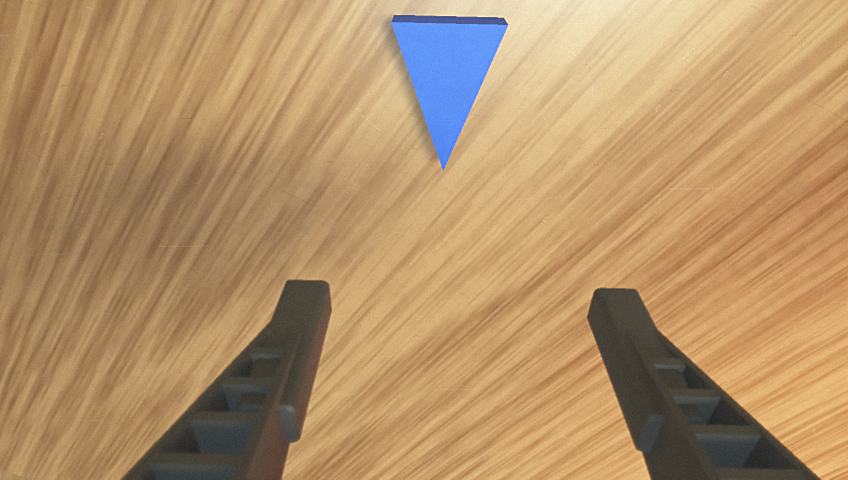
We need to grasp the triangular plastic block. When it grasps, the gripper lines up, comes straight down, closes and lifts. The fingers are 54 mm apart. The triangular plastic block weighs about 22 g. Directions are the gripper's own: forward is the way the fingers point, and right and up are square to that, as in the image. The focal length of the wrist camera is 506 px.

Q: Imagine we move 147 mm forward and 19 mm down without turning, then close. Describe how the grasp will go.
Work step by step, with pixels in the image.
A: Open fingertips: (387, 127) and (501, 130)
Their height above the table: 5 mm
Way in: clear.
The fingers overlap it by 11 mm from their tips.
Width at the pads: 13 mm
Once gripped, the pads press on it about 20° from head-on.
Weight: about 22 g
Center of mass: (447, 72), 27 mm horizontally from the middle of where it's gripped
The pads can hold that.
Answer: It's held firmly, and lifts cleanly.

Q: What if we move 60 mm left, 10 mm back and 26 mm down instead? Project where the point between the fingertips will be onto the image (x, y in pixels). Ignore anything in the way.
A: (182, 412)

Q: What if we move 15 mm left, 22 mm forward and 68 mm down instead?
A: (397, 418)
